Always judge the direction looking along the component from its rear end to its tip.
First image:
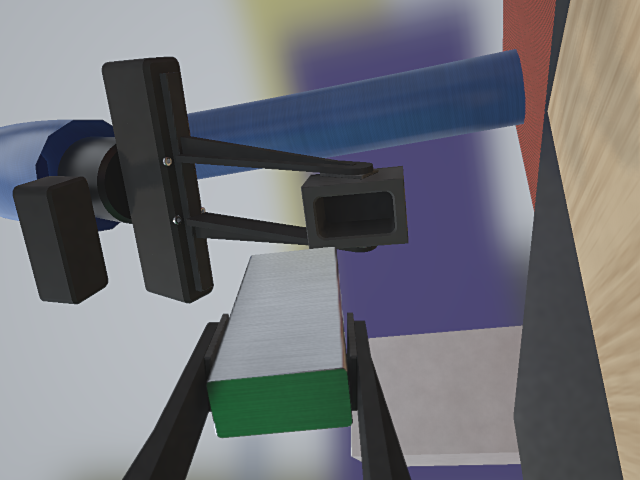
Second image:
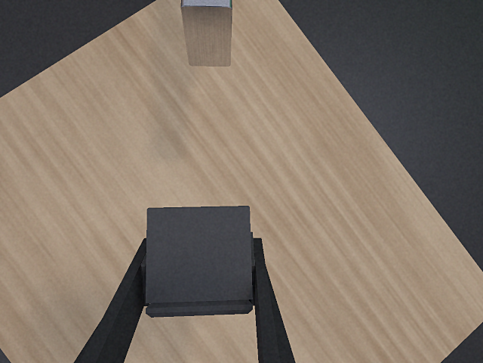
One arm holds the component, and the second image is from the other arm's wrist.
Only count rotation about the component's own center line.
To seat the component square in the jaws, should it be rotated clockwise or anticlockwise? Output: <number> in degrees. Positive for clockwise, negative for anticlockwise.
5
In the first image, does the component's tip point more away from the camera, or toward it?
away
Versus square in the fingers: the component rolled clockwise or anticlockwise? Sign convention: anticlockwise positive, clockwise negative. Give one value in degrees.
5
